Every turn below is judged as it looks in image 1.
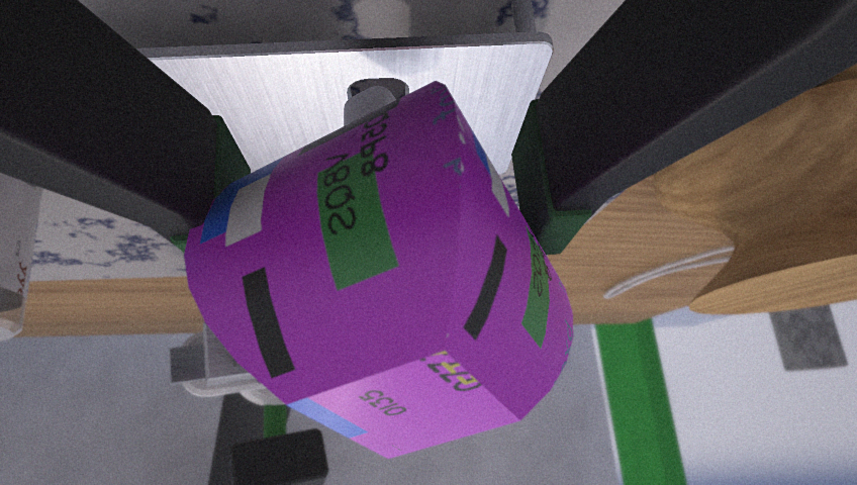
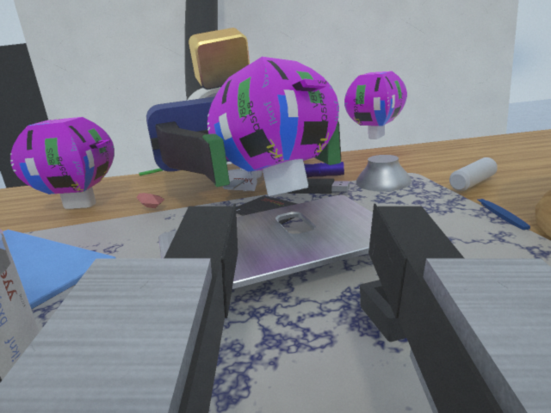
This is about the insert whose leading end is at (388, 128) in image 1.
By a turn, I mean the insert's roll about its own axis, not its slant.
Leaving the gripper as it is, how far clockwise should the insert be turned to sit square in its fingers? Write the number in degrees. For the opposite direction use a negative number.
28
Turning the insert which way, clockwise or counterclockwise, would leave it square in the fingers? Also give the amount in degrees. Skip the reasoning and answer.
28° clockwise
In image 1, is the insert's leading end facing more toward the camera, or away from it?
away
